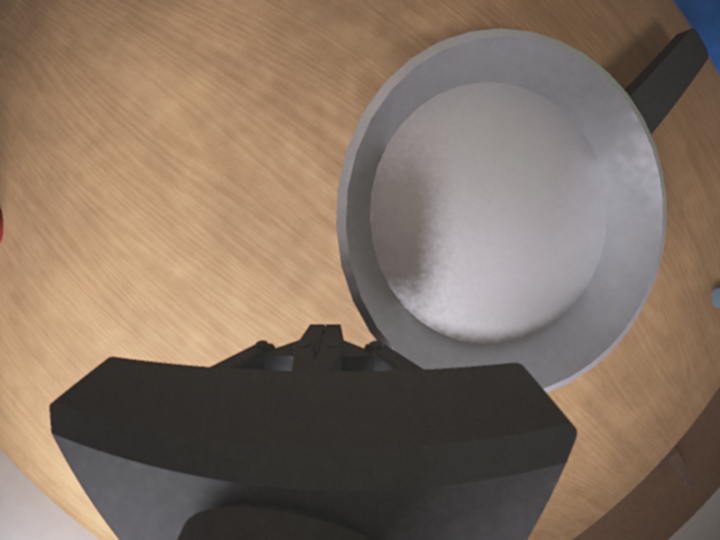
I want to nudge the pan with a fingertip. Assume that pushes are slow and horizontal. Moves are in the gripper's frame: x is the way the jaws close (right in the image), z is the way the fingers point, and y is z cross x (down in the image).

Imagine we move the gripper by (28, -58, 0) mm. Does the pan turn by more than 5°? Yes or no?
Yes

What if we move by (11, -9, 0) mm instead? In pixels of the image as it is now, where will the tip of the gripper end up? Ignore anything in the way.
(351, 324)

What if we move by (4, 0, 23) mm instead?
(339, 324)
